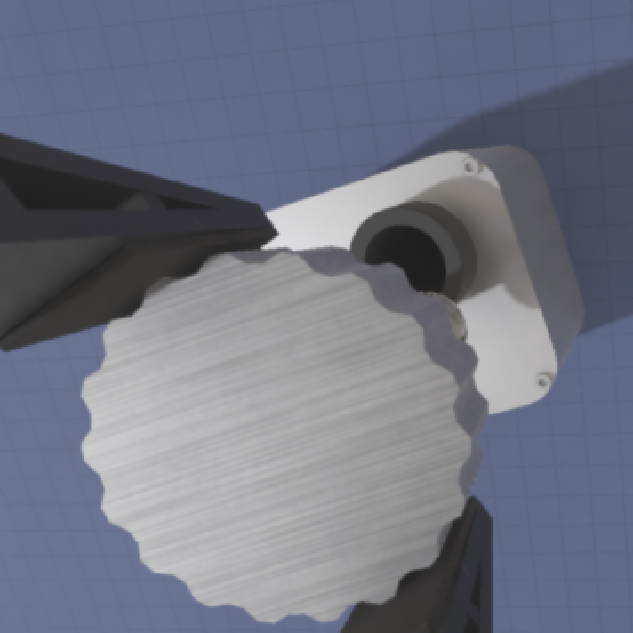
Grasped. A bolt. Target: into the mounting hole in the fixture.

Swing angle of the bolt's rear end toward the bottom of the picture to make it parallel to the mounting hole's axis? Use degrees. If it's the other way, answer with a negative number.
6
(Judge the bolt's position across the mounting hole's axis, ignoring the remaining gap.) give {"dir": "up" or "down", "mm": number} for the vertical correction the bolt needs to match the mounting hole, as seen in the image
{"dir": "up", "mm": 14}
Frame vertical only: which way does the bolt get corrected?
Toward the top
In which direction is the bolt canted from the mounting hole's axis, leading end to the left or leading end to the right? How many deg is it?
7 deg left
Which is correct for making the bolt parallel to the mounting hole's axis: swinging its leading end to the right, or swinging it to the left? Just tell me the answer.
Right
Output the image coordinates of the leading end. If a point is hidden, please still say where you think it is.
[428, 330]
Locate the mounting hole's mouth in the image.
[404, 267]
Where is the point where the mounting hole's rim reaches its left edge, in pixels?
[363, 266]
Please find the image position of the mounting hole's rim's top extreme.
[401, 224]
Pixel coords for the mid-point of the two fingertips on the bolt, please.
[336, 400]
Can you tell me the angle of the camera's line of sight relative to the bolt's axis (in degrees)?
14
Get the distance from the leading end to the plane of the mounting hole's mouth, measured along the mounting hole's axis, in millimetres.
8
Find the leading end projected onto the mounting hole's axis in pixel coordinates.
[393, 273]
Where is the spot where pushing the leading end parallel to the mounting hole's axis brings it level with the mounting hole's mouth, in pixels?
[438, 323]
